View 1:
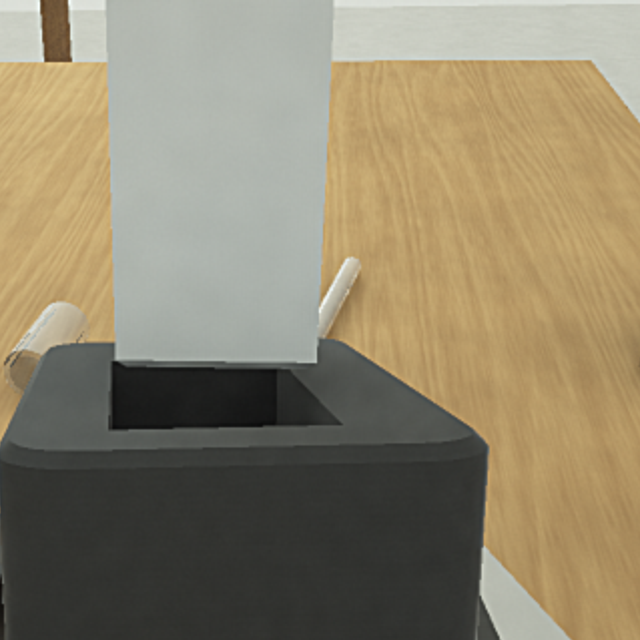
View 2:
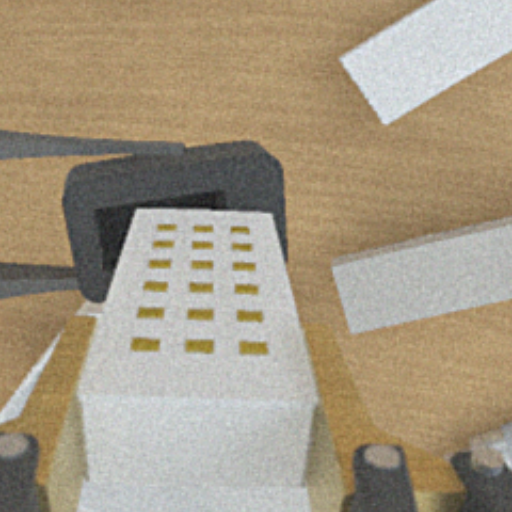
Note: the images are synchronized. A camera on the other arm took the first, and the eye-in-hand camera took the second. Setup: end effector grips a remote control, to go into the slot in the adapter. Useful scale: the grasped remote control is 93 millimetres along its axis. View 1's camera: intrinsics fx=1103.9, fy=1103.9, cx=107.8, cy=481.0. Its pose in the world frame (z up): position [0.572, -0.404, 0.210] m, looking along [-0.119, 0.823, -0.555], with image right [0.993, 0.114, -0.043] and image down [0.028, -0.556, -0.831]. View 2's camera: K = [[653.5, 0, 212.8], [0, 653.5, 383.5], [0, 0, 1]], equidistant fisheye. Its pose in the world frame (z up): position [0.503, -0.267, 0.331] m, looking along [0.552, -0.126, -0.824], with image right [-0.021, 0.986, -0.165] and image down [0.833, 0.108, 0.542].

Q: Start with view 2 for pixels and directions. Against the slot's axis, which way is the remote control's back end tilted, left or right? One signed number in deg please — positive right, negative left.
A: -9

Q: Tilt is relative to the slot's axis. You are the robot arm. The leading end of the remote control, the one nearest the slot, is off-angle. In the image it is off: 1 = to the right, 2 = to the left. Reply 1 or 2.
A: 1

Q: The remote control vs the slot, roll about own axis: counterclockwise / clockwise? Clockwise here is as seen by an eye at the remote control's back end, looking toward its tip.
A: clockwise

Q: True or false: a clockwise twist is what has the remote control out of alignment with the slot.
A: True

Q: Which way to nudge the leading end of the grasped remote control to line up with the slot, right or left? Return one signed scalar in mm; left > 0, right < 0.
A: 9.7

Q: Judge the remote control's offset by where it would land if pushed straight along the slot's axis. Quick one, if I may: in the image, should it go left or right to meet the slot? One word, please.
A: left

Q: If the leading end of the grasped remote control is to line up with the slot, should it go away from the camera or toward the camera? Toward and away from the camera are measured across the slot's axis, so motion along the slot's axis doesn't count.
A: toward

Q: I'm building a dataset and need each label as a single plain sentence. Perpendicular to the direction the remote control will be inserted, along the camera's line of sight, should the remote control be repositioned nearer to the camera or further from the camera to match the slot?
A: It should be repositioned nearer to the camera.
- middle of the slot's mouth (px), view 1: (207, 387)
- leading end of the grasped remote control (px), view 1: (223, 314)
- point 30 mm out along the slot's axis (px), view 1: (206, 61)
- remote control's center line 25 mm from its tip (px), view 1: (226, 61)
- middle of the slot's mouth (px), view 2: (163, 230)
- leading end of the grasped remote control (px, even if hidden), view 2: (203, 239)
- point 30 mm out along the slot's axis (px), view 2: (174, 268)
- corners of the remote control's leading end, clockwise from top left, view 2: (140, 210), (267, 215), (263, 268), (140, 264)
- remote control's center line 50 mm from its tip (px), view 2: (200, 321)
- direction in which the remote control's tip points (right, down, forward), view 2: [0.00, -0.55, 0.84]
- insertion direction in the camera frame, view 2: [-0.17, -0.53, 0.83]
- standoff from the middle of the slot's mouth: 5.9 mm
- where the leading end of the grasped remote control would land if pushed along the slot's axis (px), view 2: (199, 232)
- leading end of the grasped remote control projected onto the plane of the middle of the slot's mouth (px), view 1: (223, 370)

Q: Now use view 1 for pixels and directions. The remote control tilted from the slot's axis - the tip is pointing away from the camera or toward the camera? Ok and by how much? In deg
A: away, 9°

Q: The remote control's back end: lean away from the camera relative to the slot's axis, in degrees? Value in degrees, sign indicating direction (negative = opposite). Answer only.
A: -9
